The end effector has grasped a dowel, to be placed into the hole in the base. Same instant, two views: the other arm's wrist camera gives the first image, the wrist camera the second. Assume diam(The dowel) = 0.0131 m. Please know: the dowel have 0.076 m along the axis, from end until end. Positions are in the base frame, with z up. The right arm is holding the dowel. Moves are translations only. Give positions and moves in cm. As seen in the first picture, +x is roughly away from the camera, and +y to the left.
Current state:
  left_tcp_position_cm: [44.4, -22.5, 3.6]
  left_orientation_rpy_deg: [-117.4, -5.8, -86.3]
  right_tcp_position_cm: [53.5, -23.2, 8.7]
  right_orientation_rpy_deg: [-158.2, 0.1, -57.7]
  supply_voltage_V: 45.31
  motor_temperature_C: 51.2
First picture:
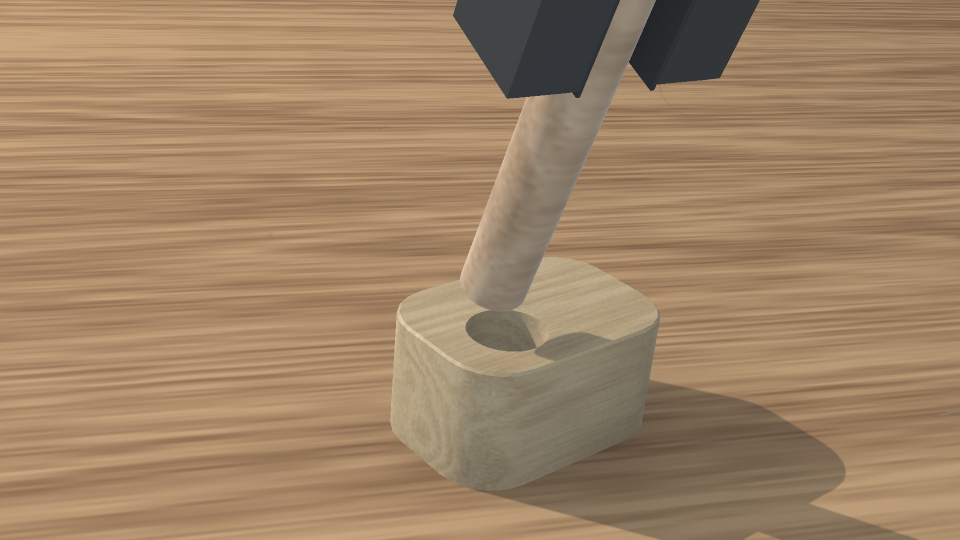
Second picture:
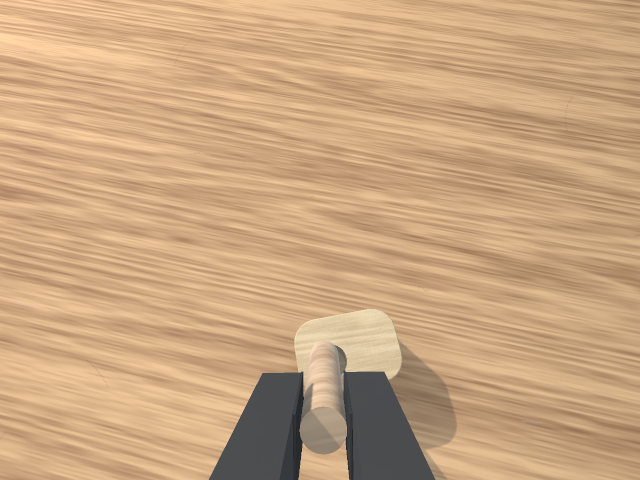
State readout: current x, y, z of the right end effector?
[53.5, -23.2, 8.7]
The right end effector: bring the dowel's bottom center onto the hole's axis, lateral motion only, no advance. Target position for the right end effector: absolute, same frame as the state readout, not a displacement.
[53.5, -23.6, 8.7]
